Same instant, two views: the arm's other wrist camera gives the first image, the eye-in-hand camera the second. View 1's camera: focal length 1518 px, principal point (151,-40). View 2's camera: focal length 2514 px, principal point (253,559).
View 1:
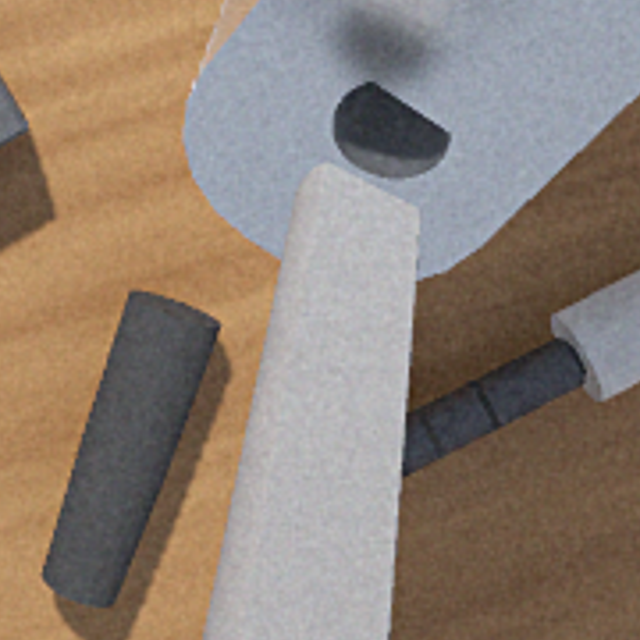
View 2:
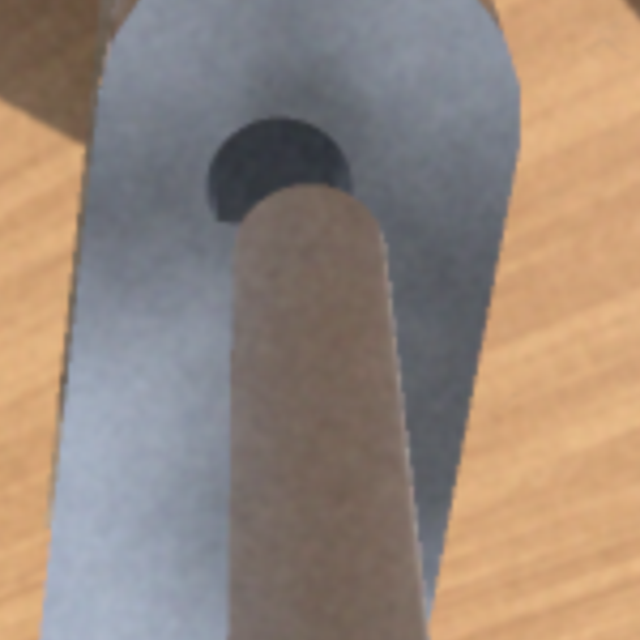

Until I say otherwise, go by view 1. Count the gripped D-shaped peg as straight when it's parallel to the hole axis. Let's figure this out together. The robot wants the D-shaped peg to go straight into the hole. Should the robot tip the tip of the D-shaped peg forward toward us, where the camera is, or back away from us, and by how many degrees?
Forward toward us, 3 degrees.
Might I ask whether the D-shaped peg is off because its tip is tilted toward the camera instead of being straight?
No
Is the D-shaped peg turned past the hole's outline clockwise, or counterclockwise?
counterclockwise
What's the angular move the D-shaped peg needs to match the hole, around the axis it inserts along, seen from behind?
8 degrees clockwise
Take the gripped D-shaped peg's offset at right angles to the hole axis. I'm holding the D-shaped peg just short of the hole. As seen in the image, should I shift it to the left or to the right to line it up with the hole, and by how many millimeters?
To the right, 1.5 mm
